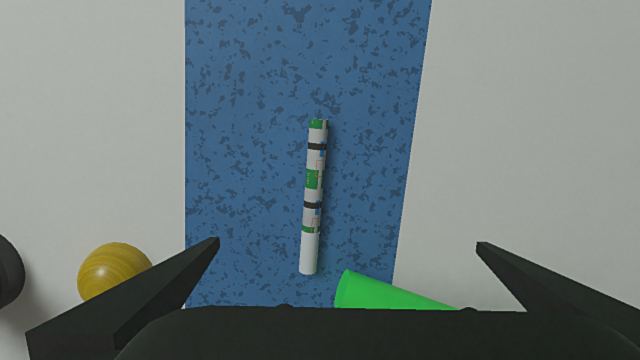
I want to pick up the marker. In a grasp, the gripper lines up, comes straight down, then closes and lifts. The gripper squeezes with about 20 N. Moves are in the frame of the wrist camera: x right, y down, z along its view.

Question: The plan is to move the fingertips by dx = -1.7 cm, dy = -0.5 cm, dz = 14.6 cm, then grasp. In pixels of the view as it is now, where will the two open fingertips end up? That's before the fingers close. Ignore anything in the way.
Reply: (251, 204) and (375, 206)

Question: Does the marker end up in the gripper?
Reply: No.

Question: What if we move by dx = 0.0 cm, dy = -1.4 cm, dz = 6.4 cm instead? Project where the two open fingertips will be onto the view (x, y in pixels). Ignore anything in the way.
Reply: (251, 199) and (425, 201)

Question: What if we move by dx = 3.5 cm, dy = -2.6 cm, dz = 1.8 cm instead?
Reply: (304, 180) and (531, 184)

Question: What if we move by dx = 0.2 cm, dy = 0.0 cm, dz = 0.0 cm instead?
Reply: (223, 242) and (480, 246)

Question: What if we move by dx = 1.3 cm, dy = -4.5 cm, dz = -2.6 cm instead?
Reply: (235, 123) and (552, 127)

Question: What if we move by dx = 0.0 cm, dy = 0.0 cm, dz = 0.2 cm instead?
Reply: (221, 241) and (473, 245)

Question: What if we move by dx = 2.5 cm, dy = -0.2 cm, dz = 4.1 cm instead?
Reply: (288, 225) and (485, 228)

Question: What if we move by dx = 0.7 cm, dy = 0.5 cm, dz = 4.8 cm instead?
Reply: (257, 234) and (447, 237)

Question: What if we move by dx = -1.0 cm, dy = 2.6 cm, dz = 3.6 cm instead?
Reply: (221, 278) and (424, 282)
